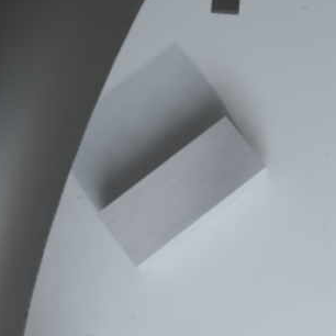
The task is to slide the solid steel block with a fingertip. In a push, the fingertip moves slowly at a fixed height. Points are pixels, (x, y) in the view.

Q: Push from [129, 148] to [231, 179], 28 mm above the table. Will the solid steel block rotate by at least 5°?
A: Yes
